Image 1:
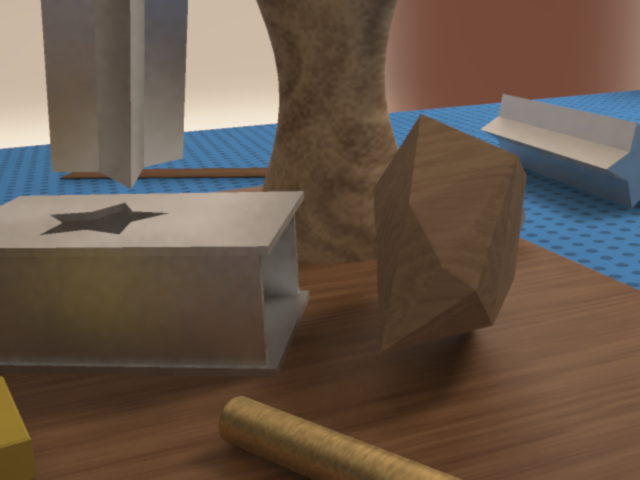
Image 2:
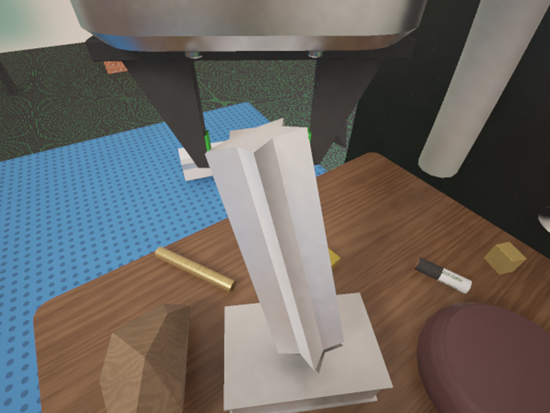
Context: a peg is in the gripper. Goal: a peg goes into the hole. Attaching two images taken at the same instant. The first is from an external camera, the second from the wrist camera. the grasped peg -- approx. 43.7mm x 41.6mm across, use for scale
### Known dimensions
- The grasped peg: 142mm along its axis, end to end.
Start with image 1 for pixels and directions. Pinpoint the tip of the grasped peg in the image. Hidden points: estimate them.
(114, 154)
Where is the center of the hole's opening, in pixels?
(101, 219)
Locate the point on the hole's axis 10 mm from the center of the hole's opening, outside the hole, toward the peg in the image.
(97, 190)
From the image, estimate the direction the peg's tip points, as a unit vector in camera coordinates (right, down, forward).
[-0.12, 0.82, 0.56]
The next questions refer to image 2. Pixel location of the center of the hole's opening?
(311, 339)
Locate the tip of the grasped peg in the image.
(309, 337)
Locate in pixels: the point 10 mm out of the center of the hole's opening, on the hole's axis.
(313, 333)
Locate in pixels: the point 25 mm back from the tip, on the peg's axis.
(303, 313)
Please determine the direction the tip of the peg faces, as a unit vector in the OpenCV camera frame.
[0.23, 0.84, 0.49]
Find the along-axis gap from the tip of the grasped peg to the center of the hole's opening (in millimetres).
21.0
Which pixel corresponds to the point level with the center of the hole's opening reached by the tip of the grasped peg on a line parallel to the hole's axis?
(306, 348)
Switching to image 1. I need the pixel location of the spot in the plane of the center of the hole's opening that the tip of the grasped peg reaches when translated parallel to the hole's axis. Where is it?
(121, 214)
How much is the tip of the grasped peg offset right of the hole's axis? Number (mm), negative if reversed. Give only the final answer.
7.1
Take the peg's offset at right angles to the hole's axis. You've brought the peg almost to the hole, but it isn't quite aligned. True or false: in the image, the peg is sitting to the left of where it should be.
False
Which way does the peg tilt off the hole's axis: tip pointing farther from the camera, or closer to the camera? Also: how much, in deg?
20 degrees farther
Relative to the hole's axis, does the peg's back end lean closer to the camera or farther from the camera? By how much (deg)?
20 degrees closer
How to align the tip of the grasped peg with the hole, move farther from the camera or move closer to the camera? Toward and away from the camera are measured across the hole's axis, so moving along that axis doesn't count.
closer
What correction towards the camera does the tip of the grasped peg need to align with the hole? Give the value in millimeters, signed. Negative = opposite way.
3.9
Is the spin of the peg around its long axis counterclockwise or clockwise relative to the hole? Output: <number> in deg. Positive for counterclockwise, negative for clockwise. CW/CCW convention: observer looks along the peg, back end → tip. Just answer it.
-3
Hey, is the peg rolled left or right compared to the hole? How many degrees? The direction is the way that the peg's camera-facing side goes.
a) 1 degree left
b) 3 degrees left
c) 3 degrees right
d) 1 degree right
b
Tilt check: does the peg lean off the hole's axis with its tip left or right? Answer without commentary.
left
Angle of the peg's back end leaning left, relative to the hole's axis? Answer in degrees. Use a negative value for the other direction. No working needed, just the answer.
-5
